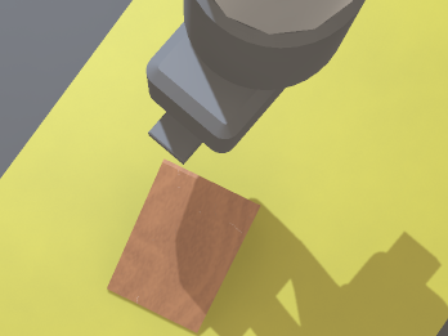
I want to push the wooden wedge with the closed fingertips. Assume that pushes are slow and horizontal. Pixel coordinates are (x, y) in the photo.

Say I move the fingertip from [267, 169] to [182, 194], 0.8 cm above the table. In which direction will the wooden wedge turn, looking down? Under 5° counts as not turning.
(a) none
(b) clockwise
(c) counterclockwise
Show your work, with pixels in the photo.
In the photo, it goes mostly left.
The center of mass is at [189, 232].
The push's line passes above the center of mass.
Pushing left, above the center of mass, turns it counterclockwise.
Answer: c
